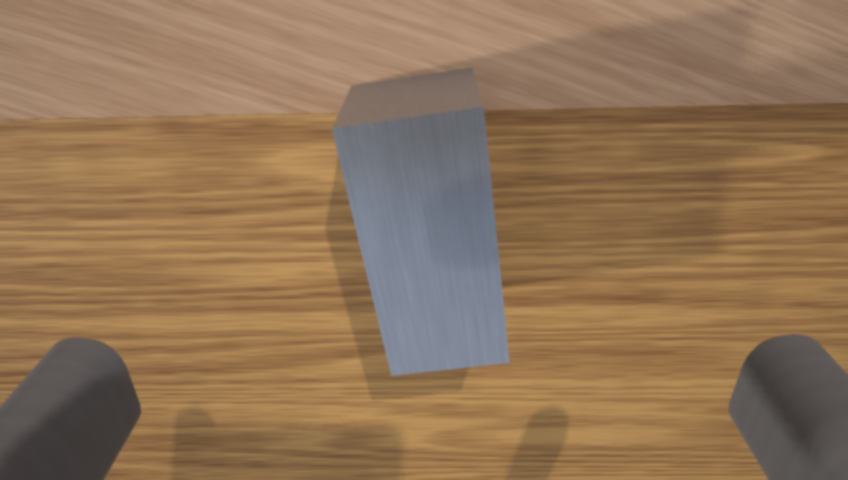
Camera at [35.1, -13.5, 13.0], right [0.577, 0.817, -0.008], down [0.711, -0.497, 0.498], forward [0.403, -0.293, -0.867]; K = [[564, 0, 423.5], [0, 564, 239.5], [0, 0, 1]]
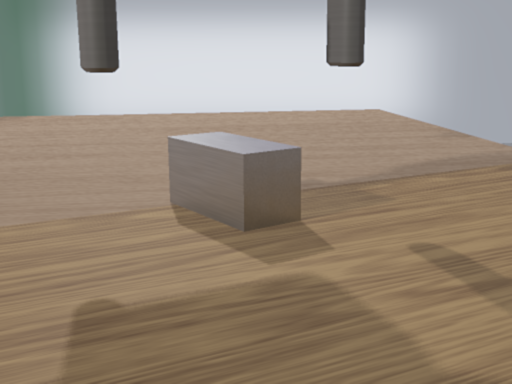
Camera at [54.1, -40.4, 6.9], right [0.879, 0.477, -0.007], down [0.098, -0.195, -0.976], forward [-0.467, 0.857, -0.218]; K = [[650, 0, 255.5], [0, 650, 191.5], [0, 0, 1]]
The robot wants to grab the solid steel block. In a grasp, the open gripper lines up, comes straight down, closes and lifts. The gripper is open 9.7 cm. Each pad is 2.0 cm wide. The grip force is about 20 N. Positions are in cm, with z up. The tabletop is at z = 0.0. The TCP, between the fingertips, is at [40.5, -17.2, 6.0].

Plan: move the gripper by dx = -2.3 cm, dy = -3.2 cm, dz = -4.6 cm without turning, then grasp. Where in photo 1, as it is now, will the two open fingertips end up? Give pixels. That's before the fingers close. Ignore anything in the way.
[57, 237] and [468, 234]

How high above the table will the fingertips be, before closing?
1.4 cm

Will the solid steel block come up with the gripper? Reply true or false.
false

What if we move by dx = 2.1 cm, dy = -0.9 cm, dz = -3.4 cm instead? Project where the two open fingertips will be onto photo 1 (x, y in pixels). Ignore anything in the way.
[247, 346] and [657, 344]

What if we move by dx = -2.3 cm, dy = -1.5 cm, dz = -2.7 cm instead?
[58, 244] and [551, 241]
